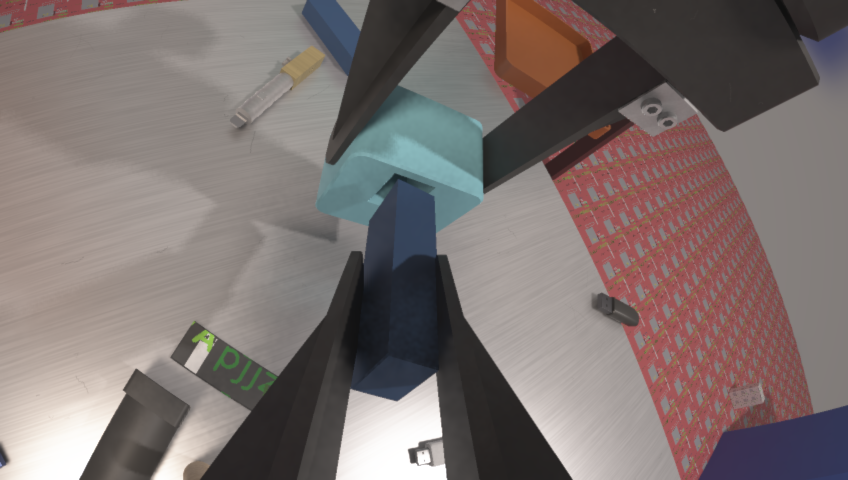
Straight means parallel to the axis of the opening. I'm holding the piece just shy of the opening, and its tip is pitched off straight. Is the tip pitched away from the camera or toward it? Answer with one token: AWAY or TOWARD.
AWAY
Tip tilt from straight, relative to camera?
22° away from the camera.
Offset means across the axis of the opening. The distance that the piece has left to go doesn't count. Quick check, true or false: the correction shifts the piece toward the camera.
False
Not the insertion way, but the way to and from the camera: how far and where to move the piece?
2.8 mm farther from the camera
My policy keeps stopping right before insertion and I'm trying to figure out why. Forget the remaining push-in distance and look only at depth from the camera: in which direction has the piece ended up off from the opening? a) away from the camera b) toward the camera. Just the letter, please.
b
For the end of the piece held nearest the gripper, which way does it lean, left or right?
right
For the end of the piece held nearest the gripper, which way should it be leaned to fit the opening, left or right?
left
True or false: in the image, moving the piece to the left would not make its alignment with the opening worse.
True
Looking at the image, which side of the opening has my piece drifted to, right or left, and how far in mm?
Right, 0.8 mm
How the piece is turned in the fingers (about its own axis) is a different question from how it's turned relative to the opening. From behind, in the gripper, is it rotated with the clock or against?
with
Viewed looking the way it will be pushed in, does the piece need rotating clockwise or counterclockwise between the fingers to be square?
counterclockwise
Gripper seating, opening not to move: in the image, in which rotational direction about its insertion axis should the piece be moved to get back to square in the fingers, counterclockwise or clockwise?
Counterclockwise
